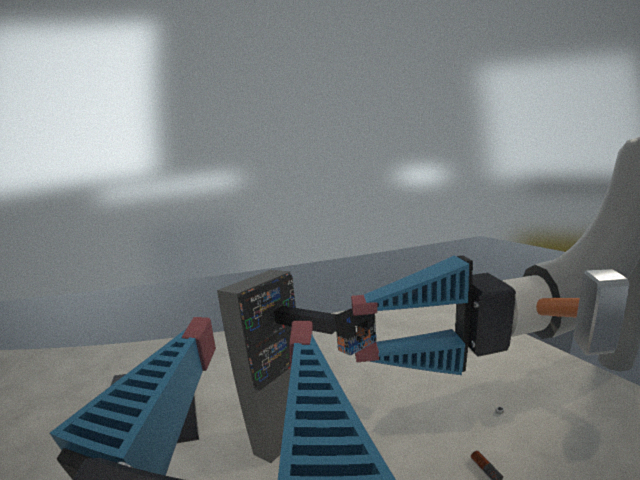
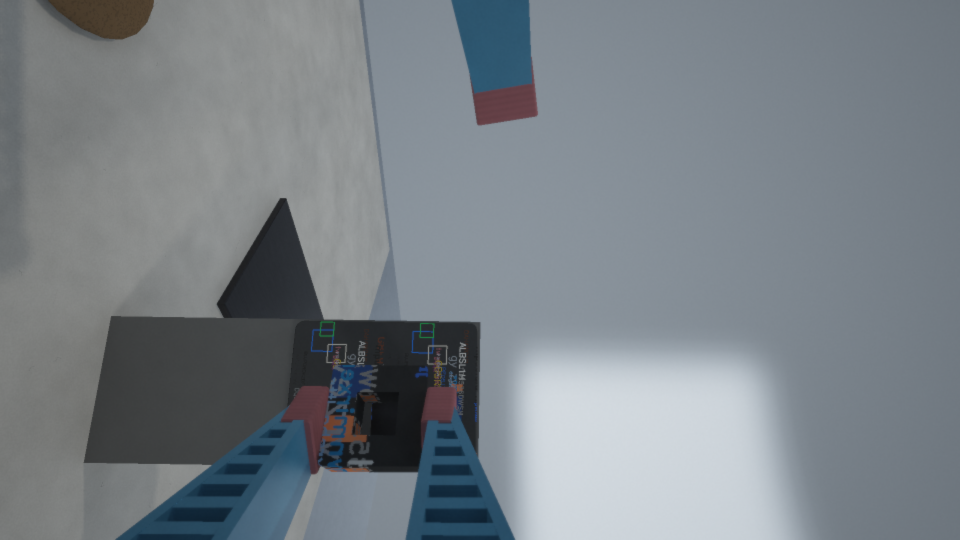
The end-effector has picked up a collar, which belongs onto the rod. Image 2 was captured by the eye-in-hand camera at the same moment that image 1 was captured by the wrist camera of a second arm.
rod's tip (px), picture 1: (335, 324)
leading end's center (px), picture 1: (350, 326)
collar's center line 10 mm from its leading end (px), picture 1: (359, 330)
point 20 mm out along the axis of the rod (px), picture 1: (357, 327)
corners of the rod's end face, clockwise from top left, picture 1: (330, 320), (338, 314), (339, 328), (331, 334)
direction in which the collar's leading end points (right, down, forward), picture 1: [-0.64, -0.05, 0.77]
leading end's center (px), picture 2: (382, 422)
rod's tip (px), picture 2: (388, 421)
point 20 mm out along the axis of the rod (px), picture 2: (377, 427)
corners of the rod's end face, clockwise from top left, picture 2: (372, 403), (407, 403), (405, 440), (369, 439)
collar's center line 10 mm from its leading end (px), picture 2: (377, 415)
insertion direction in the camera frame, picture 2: [0.00, 0.22, 0.98]
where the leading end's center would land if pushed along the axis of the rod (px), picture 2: (390, 418)
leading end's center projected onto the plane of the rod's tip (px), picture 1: (334, 324)
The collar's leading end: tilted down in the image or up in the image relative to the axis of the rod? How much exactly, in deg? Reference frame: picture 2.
18 degrees down
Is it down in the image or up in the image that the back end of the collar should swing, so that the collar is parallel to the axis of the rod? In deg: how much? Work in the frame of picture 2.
18 degrees down
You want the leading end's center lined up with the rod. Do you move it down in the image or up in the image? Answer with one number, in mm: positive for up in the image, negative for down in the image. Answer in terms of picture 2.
-1.1
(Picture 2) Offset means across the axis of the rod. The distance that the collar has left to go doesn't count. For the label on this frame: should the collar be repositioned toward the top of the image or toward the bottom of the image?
Bottom
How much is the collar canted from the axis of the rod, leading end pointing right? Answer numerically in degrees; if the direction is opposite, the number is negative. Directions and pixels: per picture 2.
-1
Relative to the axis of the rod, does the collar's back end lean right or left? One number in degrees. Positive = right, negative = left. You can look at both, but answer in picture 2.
1
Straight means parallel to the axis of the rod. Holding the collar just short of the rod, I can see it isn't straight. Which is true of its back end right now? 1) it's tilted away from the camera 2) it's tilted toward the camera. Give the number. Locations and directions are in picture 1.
2
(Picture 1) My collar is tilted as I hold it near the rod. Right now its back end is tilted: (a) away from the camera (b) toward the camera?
b
